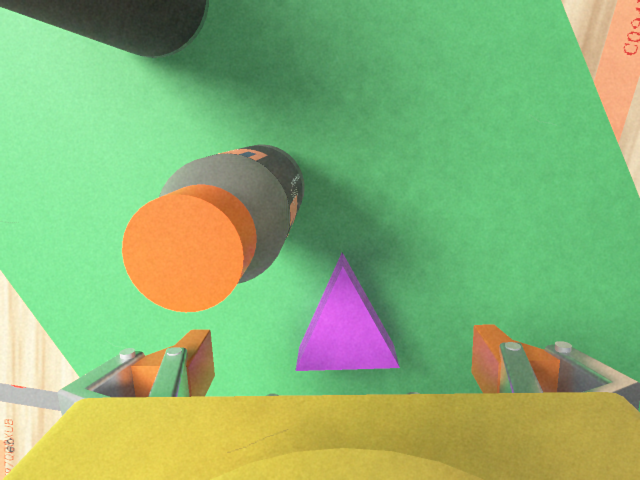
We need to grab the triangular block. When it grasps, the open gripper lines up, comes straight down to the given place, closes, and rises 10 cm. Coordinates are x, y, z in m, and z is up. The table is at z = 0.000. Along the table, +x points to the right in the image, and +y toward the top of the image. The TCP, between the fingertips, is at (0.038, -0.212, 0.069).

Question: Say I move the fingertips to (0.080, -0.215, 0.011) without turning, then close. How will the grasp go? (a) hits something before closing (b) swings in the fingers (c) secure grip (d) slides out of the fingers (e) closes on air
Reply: a

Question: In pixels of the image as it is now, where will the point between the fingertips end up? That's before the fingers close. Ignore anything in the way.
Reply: (426, 302)
